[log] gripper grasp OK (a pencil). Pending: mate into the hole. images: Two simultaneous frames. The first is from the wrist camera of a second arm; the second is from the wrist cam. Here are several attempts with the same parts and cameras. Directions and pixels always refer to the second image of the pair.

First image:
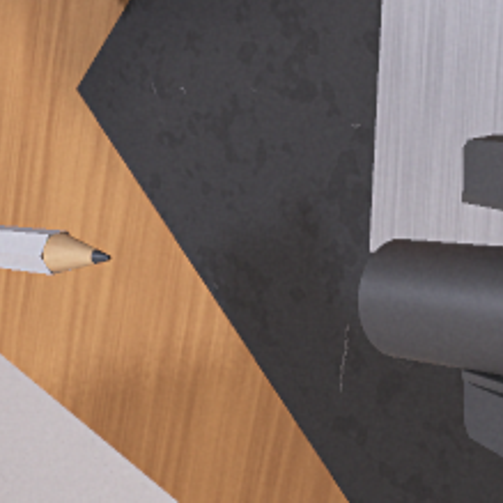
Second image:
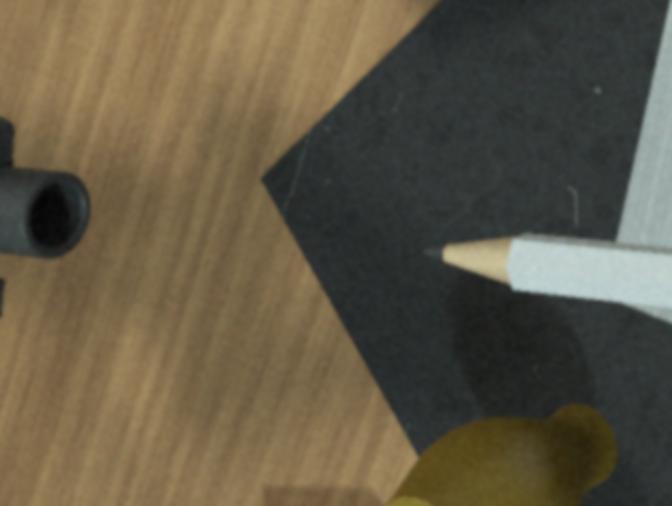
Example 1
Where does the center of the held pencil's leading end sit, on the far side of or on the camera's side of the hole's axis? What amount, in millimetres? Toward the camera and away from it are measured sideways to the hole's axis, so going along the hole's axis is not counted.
far side, 2.4 mm
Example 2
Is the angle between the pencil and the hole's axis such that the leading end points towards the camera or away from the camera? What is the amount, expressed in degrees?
0 deg

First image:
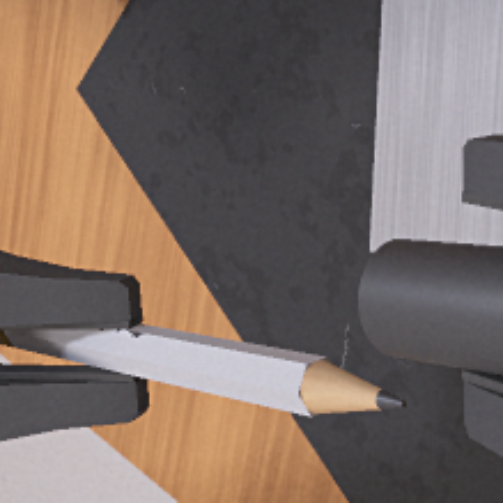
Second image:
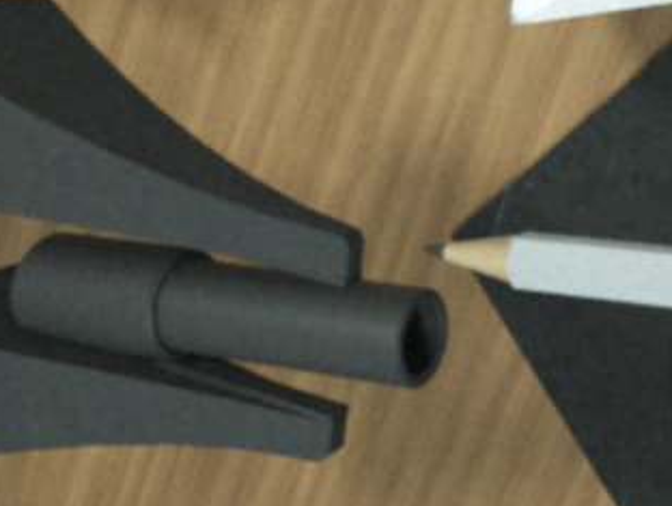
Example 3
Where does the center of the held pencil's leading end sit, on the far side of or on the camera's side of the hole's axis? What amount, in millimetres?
camera's side, 4.0 mm
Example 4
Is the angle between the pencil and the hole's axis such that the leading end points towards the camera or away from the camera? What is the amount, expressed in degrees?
0 deg

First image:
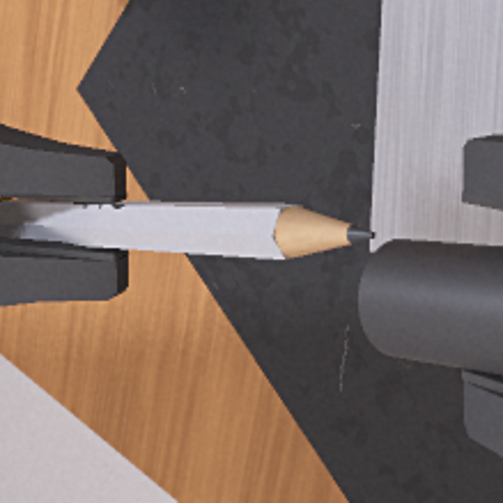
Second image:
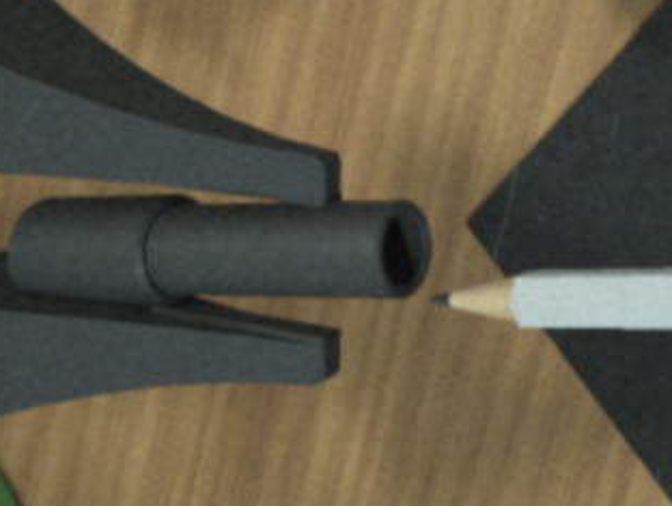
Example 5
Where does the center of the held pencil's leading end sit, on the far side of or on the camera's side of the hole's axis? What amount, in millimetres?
far side, 2.0 mm

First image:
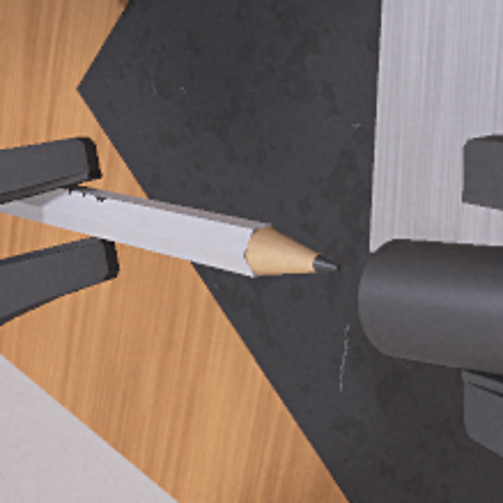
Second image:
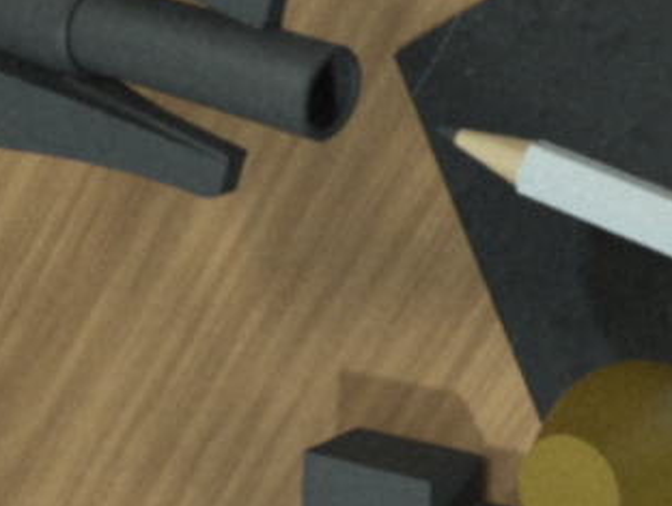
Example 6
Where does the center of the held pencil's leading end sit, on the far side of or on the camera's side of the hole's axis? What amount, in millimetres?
far side, 4.6 mm
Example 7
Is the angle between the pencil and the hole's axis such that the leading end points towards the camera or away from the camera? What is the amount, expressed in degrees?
towards, 1 deg

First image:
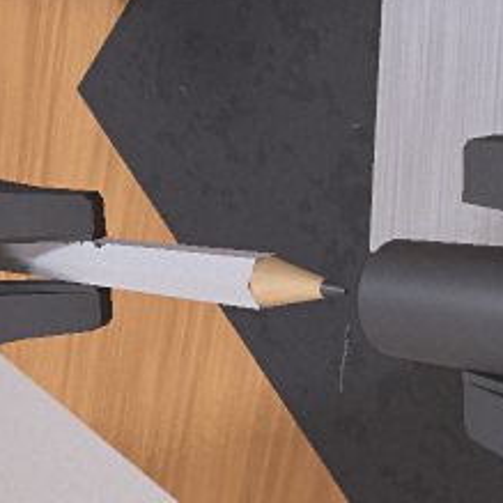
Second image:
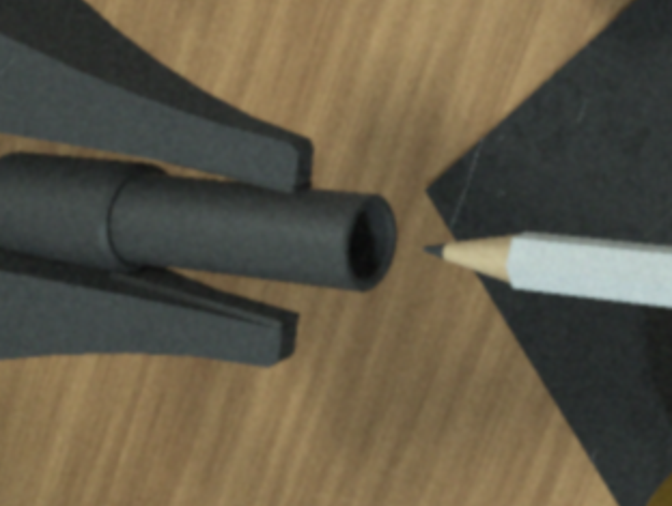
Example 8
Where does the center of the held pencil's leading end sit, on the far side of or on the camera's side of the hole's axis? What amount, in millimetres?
0.0 mm
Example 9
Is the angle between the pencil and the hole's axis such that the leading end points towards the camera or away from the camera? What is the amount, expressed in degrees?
0 deg
